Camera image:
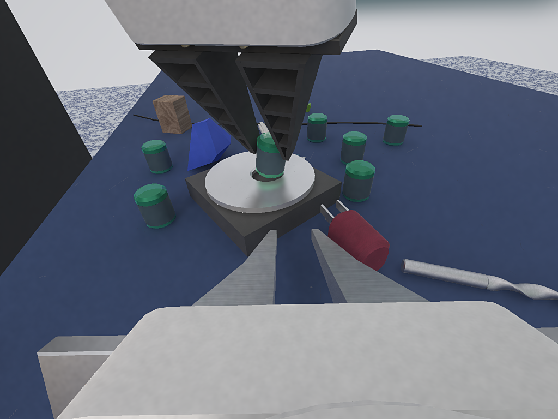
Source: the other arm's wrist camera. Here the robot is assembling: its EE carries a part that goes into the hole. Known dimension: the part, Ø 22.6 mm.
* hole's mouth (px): (267, 172)
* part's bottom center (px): (269, 171)
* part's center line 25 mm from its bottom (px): (272, 143)
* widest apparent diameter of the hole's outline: 31 px
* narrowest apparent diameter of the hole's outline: 16 px
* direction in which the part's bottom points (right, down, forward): [-0.10, 0.73, 0.68]
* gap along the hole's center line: 3 mm
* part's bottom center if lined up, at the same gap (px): (267, 169)
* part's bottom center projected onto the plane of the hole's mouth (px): (270, 174)
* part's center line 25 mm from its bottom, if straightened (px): (267, 141)

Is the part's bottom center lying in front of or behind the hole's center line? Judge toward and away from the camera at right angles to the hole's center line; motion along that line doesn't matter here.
in front

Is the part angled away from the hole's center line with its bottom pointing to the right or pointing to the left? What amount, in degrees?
left, 7°

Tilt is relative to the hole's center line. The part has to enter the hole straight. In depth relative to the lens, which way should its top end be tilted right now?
Away from the lens
